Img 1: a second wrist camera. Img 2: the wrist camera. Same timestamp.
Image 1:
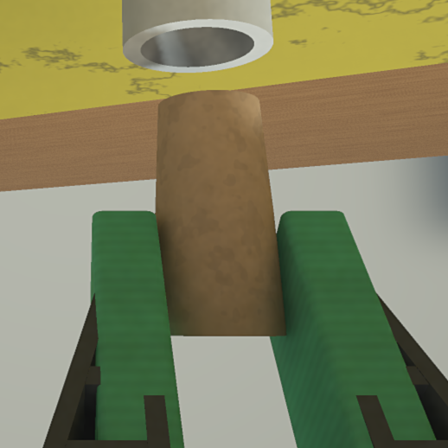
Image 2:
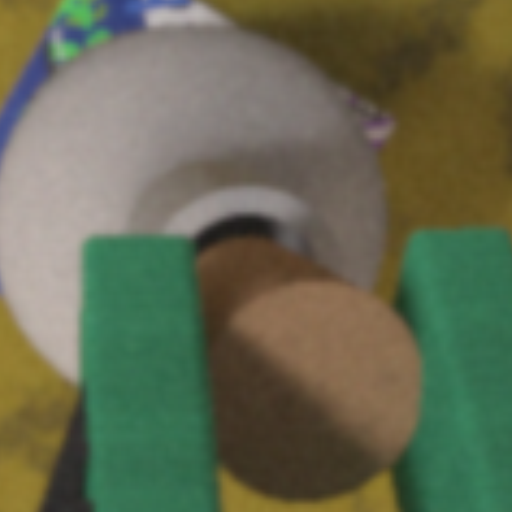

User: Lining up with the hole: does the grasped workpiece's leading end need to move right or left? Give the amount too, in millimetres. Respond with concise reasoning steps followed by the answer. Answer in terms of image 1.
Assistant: Tip at [208, 104], hole at [196, 48]
Gap along the axis ≈ 8.2 mm
Pushed straight in, it lands at [205, 48]
Its miss has a component of 8.5 px right
Scale that way ≈ 7.34 px/mm
Offset = 8.5 / 7.34 = 1.2 mm
Answer: left, 1.2 mm
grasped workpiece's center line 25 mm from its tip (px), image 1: [217, 294]
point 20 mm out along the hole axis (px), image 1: [203, 191]
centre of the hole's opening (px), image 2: [246, 291]
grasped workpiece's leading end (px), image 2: [247, 310]
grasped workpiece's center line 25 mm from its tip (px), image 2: [298, 377]
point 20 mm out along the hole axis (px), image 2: [282, 335]
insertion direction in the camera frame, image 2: [0.00, -0.02, 1.00]
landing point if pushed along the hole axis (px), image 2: [235, 293]
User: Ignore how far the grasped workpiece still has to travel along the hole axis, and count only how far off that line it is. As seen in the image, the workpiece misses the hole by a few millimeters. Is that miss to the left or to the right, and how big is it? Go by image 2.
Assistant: To the left, 1.1 mm
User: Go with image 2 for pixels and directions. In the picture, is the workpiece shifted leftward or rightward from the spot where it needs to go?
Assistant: It's shifted leftward.
